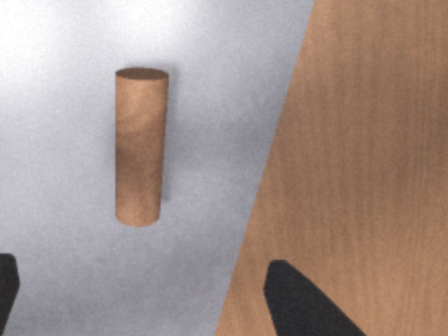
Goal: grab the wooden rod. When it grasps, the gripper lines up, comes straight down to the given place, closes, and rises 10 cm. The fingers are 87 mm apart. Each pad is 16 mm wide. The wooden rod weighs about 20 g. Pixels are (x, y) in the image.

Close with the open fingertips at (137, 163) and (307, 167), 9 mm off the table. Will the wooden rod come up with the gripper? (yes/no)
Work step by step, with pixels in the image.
Way in: a finger hits the wooden rod at (136, 186).
Answer: no
